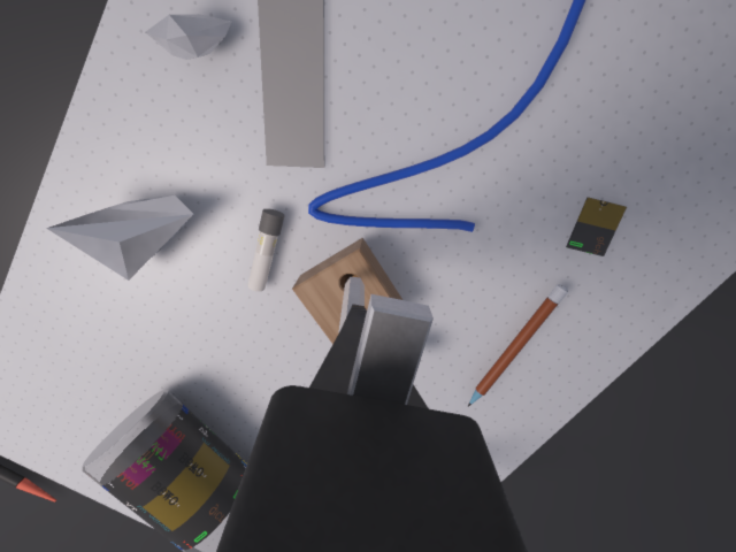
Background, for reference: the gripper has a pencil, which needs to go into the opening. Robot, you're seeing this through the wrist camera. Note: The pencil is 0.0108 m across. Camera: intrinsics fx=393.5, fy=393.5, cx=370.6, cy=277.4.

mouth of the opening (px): [349, 283]

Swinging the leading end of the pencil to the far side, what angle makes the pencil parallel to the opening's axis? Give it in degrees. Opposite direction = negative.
-1
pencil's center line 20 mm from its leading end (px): [354, 287]

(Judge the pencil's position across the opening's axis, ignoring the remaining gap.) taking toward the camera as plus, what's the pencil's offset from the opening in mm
+5.8 mm
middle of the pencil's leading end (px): [355, 275]
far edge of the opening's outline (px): [347, 291]
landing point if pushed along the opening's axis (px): [355, 275]
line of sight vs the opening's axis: 22°
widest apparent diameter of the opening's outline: 19 px
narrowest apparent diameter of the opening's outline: 18 px

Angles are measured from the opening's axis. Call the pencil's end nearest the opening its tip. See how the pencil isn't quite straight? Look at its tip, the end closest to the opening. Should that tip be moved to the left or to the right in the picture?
Right

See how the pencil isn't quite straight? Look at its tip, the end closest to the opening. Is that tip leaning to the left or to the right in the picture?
Left
